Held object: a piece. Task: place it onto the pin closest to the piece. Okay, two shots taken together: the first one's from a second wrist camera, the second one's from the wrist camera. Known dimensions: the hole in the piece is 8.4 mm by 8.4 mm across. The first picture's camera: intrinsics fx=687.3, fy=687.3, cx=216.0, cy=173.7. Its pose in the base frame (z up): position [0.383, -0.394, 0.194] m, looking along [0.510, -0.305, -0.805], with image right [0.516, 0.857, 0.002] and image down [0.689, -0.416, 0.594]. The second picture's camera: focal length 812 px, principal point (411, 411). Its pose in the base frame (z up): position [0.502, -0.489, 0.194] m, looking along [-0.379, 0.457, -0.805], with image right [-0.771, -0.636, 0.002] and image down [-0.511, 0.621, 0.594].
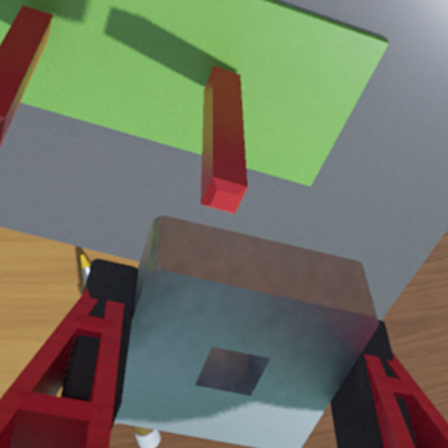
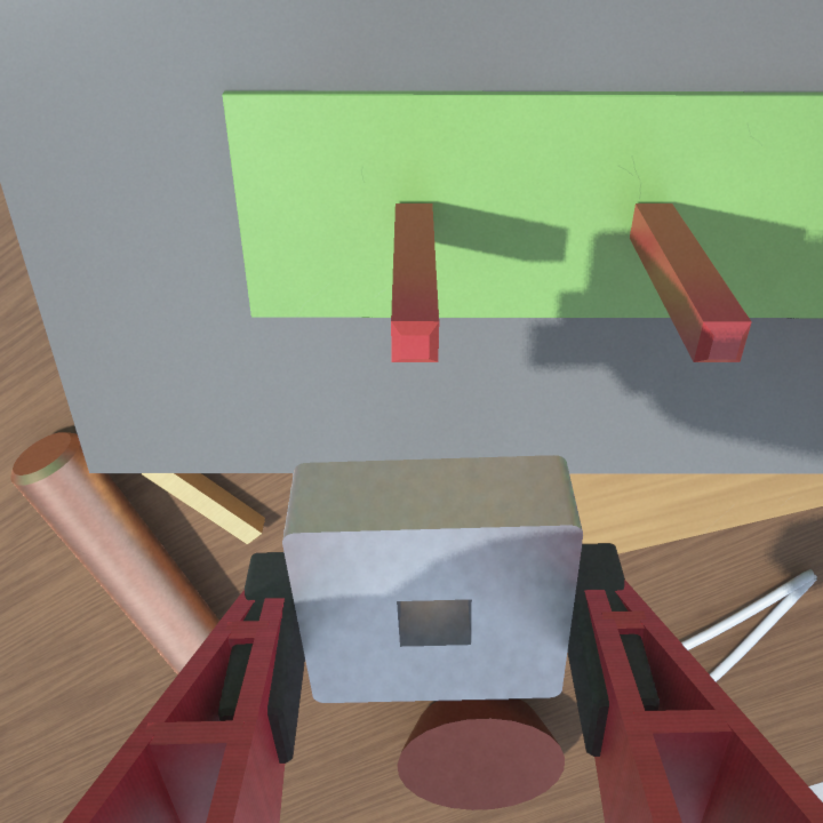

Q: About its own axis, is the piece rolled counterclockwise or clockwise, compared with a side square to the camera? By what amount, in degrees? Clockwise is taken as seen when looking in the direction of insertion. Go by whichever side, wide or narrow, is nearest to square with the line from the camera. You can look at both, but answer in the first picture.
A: clockwise, 19.4°
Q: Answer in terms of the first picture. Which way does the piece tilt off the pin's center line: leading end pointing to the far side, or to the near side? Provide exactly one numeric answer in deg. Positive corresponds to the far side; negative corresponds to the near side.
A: +1.8
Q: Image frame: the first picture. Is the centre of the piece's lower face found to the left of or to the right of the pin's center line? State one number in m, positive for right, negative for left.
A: +0.0006
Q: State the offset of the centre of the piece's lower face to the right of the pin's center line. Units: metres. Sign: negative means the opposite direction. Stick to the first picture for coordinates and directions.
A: +0.0006
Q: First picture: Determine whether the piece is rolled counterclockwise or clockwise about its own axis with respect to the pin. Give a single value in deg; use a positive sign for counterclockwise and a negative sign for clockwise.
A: +2.3
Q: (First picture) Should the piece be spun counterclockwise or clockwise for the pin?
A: Clockwise
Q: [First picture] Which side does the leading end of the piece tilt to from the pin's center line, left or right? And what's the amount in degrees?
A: left, 0.6°
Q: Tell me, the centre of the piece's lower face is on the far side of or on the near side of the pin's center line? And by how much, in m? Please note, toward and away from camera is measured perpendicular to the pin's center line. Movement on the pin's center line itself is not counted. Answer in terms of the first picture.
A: near side, 0.0074 m
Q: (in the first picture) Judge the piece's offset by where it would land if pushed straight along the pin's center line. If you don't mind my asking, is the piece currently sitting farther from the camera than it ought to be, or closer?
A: closer
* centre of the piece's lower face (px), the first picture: (229, 313)
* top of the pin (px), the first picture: (224, 200)
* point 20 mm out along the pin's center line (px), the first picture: (225, 270)
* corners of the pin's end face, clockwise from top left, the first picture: (217, 189), (238, 195), (230, 211), (210, 205)
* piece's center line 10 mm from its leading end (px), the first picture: (231, 365)
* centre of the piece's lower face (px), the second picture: (432, 550)
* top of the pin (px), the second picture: (415, 347)
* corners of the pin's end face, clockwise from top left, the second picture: (401, 335), (429, 335), (428, 359), (401, 359)
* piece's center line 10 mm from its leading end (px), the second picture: (434, 615)
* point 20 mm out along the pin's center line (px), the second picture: (415, 424)
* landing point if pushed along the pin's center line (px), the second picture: (427, 384)
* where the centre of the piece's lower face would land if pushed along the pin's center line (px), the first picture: (226, 171)
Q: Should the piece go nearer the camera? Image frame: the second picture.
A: Yes
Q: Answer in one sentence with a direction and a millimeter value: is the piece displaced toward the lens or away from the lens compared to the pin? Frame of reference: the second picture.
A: It is displaced 7.2 mm away from the lens.
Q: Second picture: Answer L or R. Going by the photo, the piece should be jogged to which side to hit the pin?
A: L
